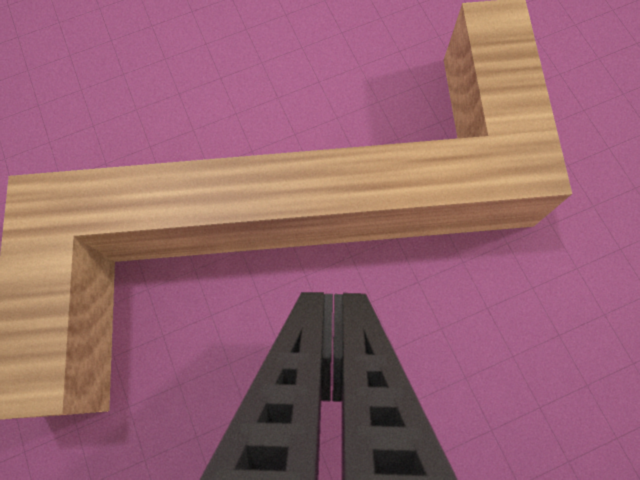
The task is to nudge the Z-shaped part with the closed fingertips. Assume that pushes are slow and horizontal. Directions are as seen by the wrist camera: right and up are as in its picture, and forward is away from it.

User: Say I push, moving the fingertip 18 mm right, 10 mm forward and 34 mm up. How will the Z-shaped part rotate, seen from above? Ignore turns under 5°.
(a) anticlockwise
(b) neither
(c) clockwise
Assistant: a
